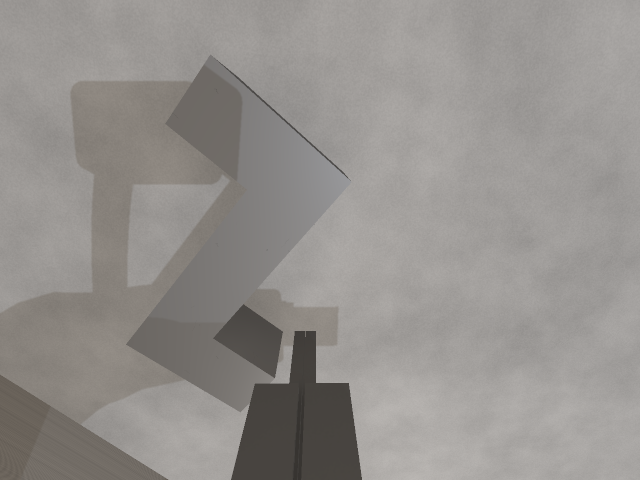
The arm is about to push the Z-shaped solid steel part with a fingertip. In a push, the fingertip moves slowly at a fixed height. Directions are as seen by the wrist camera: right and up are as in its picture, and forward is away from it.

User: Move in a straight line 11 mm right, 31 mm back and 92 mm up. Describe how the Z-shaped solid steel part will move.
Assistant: It slides, and turns counterclockwise by about 10° (seen from above).

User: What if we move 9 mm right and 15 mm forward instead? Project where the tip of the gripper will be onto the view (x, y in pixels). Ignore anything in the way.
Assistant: (325, 331)

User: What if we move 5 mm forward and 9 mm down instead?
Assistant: (306, 358)

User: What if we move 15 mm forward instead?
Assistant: (306, 331)

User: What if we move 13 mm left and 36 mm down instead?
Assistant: (277, 420)

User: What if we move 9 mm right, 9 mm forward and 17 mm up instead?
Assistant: (324, 300)
